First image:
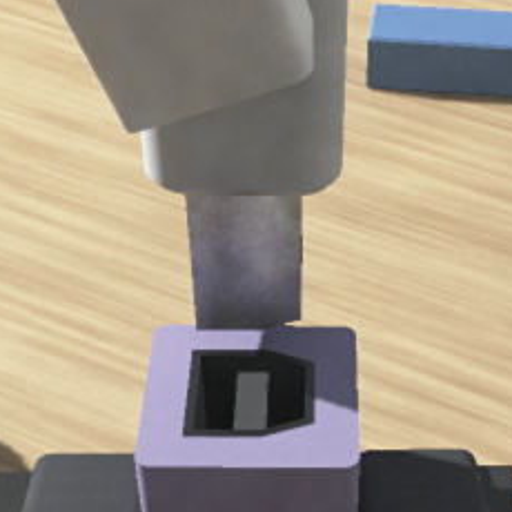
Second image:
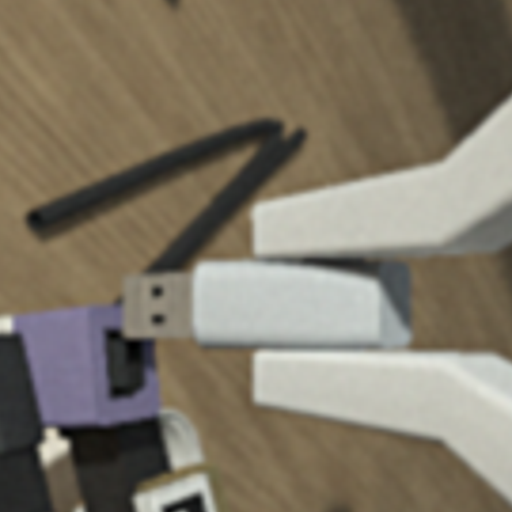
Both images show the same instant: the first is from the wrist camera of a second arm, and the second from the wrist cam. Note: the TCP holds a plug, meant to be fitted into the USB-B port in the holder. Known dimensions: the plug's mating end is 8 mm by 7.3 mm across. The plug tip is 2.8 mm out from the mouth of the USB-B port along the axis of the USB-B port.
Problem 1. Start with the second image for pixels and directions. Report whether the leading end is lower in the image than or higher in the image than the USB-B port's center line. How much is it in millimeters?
Higher, 7.4 mm
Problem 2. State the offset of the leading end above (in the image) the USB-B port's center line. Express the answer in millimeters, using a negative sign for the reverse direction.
7.4
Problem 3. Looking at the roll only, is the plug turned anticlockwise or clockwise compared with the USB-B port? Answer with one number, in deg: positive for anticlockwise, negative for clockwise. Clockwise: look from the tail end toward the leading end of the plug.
0
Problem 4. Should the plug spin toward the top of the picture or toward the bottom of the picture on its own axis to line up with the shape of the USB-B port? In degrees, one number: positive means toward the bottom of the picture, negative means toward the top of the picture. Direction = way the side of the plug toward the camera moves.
0
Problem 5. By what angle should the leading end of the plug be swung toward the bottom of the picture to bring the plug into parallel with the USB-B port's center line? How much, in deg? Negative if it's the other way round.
6
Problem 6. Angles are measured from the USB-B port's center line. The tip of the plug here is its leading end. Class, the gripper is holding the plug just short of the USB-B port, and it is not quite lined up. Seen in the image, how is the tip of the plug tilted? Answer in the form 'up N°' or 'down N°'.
up 6°
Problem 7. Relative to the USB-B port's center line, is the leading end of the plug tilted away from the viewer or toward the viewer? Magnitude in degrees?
0 deg
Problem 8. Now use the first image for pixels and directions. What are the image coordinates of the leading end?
x=251, y=295
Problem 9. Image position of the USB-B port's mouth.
x=251, y=391
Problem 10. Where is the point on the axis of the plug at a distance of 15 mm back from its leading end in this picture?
x=244, y=105
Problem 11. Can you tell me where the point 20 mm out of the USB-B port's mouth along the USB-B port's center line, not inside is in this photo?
x=239, y=116
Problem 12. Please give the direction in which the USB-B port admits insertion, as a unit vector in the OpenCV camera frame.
[0.00, 0.68, 0.73]
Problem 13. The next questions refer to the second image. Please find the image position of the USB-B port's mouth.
x=125, y=362
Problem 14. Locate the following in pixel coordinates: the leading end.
x=137, y=305
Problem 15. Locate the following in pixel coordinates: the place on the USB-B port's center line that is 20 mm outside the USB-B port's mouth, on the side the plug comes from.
x=256, y=350
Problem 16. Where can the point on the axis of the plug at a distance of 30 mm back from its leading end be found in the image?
x=346, y=304
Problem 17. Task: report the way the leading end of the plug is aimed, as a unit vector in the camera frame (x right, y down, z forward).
[-0.88, 0.01, 0.48]
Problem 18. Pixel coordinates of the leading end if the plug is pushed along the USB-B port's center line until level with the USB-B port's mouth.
x=120, y=307
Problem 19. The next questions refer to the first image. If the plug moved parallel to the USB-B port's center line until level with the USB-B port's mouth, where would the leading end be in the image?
x=252, y=328
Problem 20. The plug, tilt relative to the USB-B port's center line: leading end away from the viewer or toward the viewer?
Away
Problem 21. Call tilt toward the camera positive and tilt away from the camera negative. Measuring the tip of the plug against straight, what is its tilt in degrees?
-6°
